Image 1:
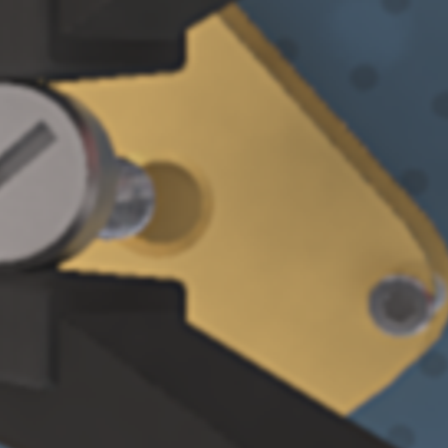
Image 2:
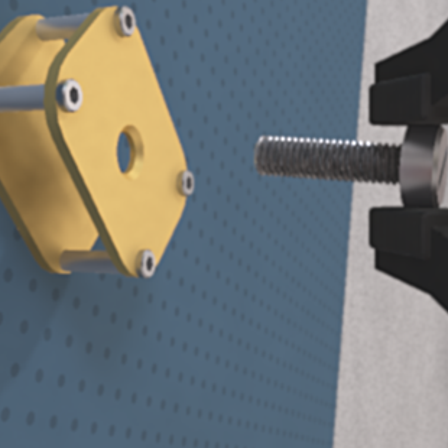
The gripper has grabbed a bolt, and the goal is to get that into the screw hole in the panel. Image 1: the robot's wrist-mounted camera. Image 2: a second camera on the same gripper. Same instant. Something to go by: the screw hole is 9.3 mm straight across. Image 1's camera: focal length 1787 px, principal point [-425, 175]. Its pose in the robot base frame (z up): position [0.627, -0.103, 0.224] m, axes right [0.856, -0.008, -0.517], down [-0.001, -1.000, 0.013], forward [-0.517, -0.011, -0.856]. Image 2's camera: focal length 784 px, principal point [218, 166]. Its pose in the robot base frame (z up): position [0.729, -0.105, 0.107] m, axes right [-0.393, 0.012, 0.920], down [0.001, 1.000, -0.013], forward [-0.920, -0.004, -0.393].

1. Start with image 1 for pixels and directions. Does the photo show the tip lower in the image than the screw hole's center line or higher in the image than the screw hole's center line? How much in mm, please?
Higher, 1.3 mm
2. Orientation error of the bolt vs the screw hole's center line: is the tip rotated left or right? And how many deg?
0 degrees
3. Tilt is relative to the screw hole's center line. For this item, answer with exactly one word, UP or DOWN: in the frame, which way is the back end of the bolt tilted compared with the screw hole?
UP
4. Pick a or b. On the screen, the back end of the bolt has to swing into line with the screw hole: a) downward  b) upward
a
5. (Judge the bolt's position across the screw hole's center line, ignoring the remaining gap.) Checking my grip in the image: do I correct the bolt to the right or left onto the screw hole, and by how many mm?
Left, 3.3 mm
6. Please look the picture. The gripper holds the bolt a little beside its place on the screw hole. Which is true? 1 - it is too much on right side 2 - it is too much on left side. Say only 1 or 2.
1
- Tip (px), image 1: [113, 198]
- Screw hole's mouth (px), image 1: [156, 202]
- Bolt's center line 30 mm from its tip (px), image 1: [17, 177]
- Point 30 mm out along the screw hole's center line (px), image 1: [81, 211]
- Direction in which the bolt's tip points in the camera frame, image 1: [0.51, 0.07, 0.86]
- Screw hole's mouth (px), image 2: [130, 152]
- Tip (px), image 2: [260, 155]
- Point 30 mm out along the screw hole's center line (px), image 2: [261, 149]
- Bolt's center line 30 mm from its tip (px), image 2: [415, 165]
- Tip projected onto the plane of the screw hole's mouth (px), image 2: [123, 158]
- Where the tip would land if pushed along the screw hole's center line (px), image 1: [187, 191]
